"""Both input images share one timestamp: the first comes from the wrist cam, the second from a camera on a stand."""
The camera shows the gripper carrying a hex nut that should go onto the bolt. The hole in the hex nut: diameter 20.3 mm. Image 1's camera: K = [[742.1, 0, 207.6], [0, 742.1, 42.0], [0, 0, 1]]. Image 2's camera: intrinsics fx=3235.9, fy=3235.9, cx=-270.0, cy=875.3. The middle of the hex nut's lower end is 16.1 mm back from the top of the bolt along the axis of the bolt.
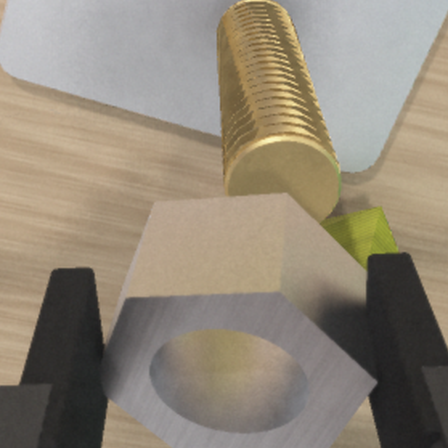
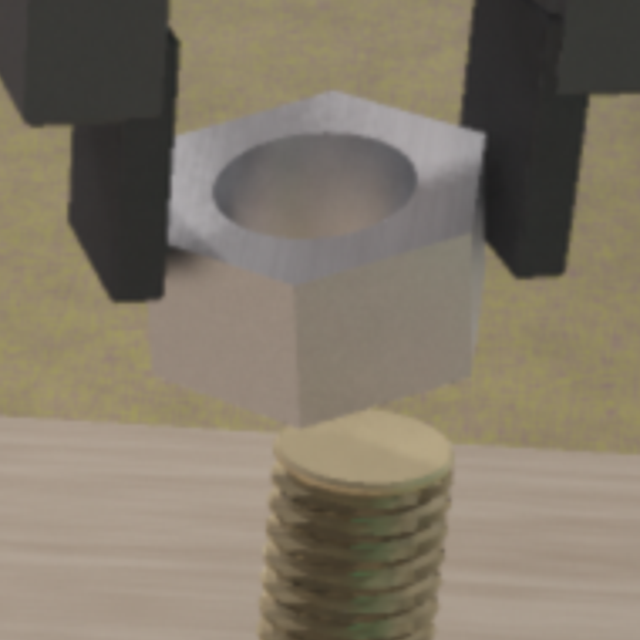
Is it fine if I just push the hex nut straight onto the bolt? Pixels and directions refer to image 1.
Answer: No. Tilt the hex nut's back end 9.5° right and 6.9° towards the camera, pivoting on its leading end. Shift the hex nut 0.0080 m right and 0.0039 m towards the camera. Then slide it straight on.
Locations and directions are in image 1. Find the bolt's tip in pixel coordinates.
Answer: (283, 189)
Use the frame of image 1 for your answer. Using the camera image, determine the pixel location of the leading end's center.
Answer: (242, 279)
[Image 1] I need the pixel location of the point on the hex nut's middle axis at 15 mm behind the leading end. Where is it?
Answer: (230, 370)
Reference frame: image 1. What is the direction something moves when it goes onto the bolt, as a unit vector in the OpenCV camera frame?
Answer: [-0.01, -0.38, 0.93]
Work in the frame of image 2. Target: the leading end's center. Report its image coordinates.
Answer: (319, 328)
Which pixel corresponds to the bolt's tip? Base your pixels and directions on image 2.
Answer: (364, 445)
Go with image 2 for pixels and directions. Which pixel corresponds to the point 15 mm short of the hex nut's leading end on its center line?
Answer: (315, 201)
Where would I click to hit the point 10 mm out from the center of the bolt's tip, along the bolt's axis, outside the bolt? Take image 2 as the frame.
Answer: (373, 359)
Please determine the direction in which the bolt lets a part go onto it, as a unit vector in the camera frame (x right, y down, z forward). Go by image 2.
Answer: [0.01, 0.84, 0.55]
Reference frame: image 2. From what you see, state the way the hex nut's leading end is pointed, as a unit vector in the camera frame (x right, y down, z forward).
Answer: [0.15, 0.73, 0.66]
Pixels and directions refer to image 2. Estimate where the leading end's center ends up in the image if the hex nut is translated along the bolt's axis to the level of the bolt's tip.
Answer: (306, 468)
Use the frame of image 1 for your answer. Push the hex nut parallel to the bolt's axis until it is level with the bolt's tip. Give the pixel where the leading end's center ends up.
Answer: (237, 214)
